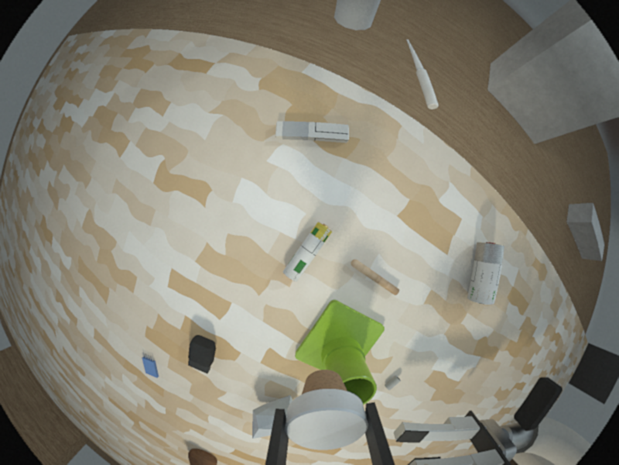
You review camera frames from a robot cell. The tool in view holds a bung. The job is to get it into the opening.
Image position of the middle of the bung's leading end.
[323, 382]
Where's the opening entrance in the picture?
[354, 393]
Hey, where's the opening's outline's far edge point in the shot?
[356, 405]
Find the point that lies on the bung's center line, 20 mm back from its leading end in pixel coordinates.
[325, 404]
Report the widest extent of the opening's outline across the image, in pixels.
42
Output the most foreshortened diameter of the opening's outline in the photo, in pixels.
27
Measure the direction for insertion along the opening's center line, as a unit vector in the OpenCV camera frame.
[-0.04, -0.03, 1.00]
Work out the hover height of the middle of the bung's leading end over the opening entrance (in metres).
0.0070
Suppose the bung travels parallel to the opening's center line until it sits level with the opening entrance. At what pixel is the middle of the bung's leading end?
[322, 376]
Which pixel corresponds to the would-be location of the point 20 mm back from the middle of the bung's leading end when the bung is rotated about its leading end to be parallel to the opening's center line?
[326, 403]
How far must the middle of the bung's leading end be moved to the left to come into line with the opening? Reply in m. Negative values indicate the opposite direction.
-0.0182
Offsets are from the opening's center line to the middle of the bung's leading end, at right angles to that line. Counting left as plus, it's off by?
18.2 mm
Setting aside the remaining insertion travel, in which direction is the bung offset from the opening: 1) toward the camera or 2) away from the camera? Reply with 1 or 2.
1
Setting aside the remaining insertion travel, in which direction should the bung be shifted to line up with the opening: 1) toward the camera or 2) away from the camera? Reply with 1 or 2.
2
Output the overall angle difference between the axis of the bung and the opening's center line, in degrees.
4
